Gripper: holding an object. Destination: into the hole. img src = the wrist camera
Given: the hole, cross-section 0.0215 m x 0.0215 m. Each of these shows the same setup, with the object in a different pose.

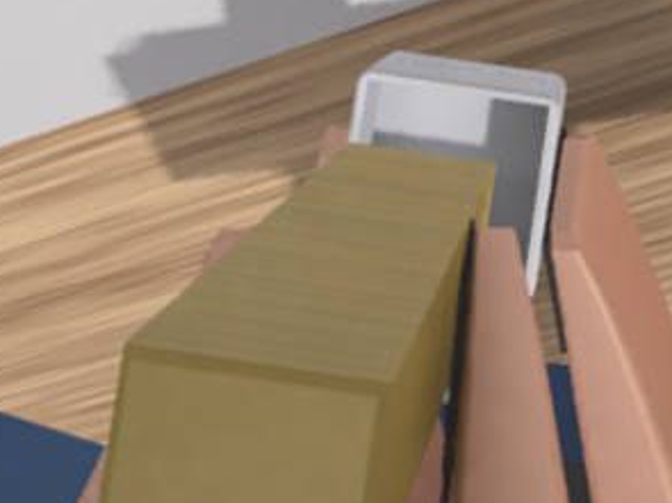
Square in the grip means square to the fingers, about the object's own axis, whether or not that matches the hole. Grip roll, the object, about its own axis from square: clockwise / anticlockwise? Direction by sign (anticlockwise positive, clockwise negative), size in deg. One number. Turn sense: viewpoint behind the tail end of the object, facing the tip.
-8.4

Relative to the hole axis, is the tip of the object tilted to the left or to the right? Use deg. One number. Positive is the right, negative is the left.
0.1

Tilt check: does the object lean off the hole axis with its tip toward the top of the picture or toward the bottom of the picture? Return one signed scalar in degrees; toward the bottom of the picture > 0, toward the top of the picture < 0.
0.0

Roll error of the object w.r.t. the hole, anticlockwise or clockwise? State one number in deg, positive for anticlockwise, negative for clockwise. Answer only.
0.0

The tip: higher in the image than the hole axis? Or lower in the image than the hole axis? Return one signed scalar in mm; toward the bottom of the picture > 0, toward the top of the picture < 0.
1.1

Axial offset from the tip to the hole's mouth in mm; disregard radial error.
Can't tell exactly from nearly end-on: probably 14 to 35 mm. A look from the side would help.

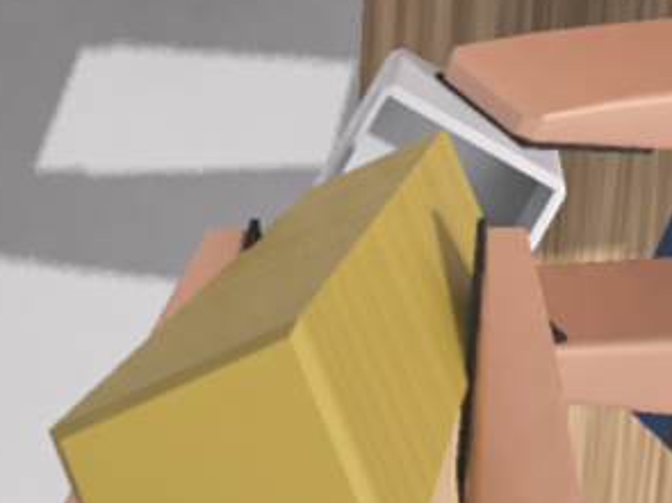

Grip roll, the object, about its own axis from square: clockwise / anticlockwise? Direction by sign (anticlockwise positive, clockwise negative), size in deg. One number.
23.7

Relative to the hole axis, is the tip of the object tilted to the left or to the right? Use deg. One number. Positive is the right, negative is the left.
5.3

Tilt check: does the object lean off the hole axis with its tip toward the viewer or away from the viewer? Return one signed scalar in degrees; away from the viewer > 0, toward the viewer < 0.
4.0

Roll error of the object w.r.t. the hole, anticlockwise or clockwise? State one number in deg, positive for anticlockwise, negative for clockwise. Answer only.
-35.9

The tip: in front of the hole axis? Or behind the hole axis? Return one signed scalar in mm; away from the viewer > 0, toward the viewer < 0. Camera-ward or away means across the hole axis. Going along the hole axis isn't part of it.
-2.4
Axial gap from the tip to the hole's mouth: 9.0 mm

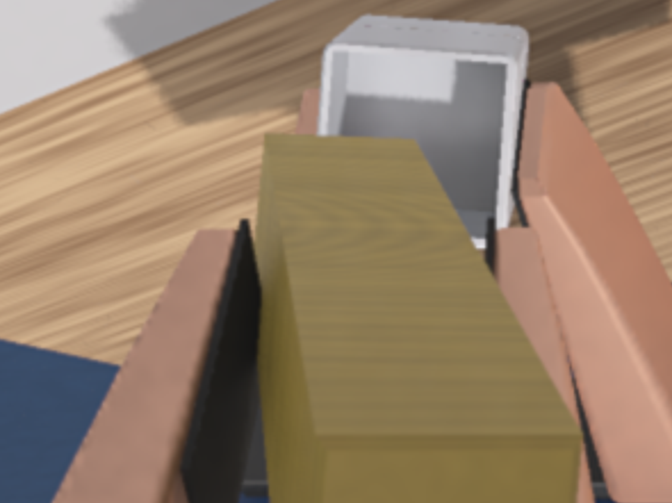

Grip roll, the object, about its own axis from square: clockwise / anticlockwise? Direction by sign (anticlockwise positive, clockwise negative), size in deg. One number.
-5.5

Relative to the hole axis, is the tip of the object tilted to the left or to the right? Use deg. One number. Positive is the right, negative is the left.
-14.5

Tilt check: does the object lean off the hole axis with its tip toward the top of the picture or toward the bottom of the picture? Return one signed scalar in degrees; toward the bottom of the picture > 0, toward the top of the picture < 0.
-0.8

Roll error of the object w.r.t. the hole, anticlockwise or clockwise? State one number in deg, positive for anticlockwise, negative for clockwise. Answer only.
-1.1

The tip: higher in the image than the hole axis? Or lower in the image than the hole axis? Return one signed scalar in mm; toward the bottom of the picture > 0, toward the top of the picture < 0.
0.5

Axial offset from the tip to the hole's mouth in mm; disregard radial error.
Can't tell exactly from nearly end-on: probably 25 to 47 mm. A look from the side would help.

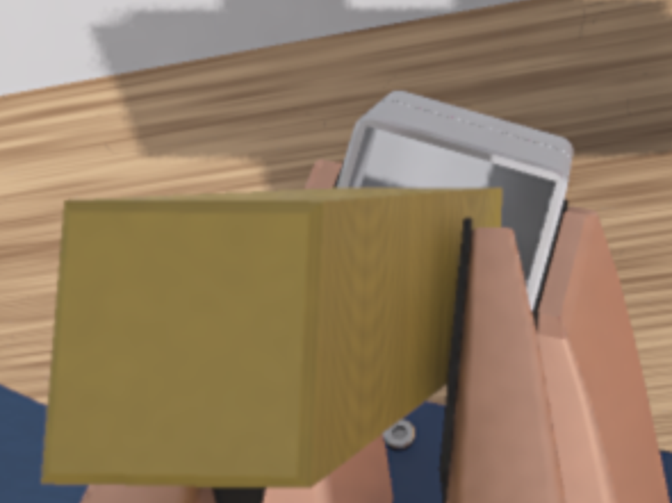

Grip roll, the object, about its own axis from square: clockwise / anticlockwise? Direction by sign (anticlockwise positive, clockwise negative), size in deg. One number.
-0.3

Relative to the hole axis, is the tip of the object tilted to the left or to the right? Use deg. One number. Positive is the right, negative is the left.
3.6

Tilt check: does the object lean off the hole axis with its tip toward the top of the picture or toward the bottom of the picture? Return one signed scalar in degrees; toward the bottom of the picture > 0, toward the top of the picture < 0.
9.1

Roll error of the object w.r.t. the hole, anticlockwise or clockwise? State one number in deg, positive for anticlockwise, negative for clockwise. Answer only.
16.1

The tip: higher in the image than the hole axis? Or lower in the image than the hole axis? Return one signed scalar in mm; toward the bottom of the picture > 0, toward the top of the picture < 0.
0.3

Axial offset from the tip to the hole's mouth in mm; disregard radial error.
Can't tell exactly from nearly end-on: probably 1 to 21 mm. A look from the side would help.
